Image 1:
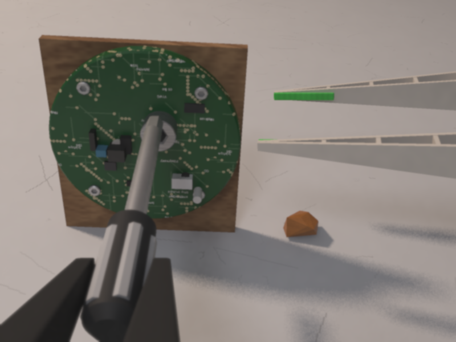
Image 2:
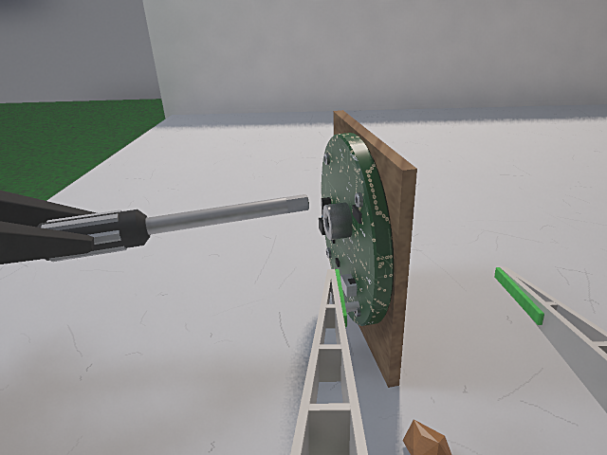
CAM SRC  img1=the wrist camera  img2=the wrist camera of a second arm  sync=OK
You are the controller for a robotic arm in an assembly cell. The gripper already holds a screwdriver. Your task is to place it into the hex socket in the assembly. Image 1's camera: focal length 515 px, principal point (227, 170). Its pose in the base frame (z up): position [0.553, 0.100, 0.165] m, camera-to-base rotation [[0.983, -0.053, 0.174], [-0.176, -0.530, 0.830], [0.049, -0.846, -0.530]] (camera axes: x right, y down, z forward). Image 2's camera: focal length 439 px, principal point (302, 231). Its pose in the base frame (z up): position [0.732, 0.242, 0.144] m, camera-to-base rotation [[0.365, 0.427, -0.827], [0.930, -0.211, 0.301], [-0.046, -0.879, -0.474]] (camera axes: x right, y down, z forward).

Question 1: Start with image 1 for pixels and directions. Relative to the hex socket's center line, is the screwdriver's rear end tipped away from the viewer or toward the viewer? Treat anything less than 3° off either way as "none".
none
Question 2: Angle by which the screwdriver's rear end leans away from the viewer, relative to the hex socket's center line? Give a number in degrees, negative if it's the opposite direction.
0.9
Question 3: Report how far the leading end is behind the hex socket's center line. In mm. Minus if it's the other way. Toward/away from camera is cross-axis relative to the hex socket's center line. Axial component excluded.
-11.5
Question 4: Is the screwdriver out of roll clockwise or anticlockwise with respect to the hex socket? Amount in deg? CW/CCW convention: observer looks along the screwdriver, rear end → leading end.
Anticlockwise, 2.8°
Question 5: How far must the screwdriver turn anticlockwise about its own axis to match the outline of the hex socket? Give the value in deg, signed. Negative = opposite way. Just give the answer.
-2.8
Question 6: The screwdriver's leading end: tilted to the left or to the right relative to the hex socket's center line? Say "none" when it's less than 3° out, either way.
none
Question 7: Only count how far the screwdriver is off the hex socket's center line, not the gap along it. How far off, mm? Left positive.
2.8 mm
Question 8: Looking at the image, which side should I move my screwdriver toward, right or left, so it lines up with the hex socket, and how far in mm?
Right, 2.8 mm
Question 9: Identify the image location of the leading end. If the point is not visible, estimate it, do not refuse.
(155, 122)
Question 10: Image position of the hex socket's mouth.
(157, 136)
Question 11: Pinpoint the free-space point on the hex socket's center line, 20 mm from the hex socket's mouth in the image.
(152, 158)
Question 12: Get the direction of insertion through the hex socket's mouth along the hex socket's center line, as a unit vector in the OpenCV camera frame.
[0.00, -0.53, 0.85]
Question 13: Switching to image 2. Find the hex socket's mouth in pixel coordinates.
(326, 222)
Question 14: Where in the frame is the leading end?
(307, 202)
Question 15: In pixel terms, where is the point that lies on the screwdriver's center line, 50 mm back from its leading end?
(196, 218)
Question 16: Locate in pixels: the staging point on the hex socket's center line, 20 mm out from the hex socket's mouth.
(285, 228)
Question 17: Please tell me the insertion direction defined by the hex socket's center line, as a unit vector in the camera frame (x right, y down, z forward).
[0.98, -0.13, 0.15]
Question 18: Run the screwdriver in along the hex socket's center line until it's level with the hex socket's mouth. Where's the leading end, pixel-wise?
(326, 199)
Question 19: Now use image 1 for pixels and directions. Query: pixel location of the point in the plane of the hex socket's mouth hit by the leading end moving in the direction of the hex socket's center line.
(157, 113)
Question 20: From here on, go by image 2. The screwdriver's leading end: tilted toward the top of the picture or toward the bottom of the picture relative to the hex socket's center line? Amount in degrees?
Up, 1.5°
